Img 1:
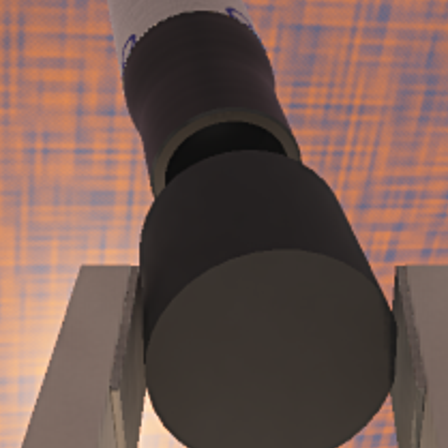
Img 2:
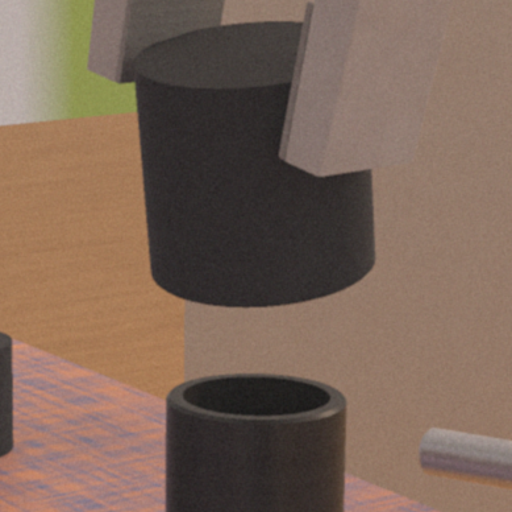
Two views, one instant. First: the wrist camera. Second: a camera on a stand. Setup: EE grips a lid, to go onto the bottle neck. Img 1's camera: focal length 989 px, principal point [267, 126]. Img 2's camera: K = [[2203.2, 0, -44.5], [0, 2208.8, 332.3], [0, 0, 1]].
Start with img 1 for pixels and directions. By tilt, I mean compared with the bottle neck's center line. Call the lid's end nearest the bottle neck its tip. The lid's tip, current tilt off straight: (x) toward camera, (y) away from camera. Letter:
y
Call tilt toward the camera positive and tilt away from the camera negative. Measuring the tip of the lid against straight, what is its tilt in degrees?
-10°
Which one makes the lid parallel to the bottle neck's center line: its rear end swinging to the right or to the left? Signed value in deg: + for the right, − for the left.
1
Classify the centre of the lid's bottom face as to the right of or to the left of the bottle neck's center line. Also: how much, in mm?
left, 1 mm
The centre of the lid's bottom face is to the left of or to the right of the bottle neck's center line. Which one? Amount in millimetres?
left, 1 mm
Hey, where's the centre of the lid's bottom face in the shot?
[244, 245]
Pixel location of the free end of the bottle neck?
[227, 175]
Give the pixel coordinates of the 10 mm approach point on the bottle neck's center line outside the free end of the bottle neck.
[239, 212]
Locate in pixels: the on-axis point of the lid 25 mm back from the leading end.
[269, 344]
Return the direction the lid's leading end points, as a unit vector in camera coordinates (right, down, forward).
[-0.14, -0.36, 0.92]
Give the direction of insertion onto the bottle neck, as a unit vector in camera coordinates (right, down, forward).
[-0.21, -0.50, 0.84]
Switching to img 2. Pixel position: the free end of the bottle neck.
[256, 395]
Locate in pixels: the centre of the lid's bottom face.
[262, 265]
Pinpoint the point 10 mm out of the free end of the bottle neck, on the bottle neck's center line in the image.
[257, 323]
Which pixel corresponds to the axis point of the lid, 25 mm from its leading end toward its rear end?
[250, 83]
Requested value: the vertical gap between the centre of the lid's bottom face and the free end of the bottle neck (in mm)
18 mm
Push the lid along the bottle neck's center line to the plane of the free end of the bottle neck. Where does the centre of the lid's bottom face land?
[260, 396]
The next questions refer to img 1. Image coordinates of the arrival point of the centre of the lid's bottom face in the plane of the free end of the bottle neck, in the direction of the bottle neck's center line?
[223, 176]
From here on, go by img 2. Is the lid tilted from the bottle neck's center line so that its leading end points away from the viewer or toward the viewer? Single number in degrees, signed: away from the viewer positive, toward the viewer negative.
9
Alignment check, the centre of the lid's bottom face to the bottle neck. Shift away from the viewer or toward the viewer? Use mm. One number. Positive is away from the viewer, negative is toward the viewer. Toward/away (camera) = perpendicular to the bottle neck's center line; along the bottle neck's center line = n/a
1
